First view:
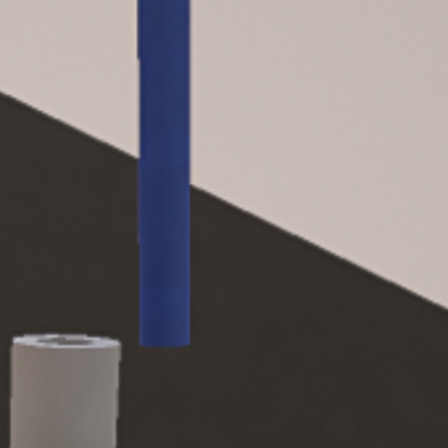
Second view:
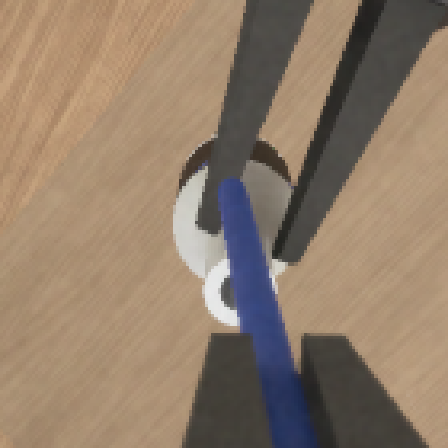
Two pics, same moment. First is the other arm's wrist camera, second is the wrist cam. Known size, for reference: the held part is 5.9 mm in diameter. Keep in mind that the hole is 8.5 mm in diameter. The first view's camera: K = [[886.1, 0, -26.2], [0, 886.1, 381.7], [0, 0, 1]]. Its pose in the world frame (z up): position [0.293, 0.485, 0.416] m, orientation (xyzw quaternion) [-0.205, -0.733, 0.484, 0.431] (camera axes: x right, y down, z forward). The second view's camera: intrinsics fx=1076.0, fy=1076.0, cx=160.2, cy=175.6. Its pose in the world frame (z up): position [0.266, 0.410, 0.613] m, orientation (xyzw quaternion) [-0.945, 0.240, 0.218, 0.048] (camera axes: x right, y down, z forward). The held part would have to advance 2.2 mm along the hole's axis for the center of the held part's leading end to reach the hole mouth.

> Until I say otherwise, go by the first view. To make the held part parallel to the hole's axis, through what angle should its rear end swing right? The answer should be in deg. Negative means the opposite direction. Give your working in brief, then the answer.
Tip at x=164, y=343
30 mm back along its center line: x=164, y=84
If it were straight, that would be at x=178, y=83
The difference has a component of 14.9 px left
At about 8.91 px/mm, that's 14.9 / 8.91 = 1.7 mm
Its rear end leans asin(1.7 / 30) = 3° that way, so its tip points right
Answer: 3

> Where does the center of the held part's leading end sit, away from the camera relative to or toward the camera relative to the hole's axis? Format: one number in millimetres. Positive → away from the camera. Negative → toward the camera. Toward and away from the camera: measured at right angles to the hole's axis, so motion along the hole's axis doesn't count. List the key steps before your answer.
The first view: tip at x=164, y=343, hole at x=66, y=341
The second view: tip at x=231, y=192, hole at x=240, y=292
Let g be the gap along the axis, d the offset away from the first view's camera, and s the offset to the right in the first view
s ≈ 12.7 mm
In the first view it looks 0.1 mm out along the axis: 0.99 g + 0.12 d - 0.01 s = 0.1
In the second view it looks -19.9 mm out along the axis: 0.3 g + 0.79 d - 0.54 s = -19.9
Solving: g = 2.3 mm, d = -17.4 mm
Answer: -17.4

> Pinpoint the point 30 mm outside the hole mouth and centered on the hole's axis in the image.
x=74, y=122

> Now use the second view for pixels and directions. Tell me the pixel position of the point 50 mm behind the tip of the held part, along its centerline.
x=249, y=270

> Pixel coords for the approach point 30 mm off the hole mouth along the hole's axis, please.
x=242, y=342

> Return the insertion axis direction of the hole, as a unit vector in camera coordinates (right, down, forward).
[0.06, -0.20, 0.98]

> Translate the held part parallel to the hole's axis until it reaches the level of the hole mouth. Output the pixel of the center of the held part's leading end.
x=231, y=190

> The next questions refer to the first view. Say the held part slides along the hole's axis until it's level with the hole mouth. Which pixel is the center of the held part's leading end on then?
x=163, y=361

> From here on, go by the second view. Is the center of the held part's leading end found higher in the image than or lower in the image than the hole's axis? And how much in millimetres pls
Higher, 21.4 mm

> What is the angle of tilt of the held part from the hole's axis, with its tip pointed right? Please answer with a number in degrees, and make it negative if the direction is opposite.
-3
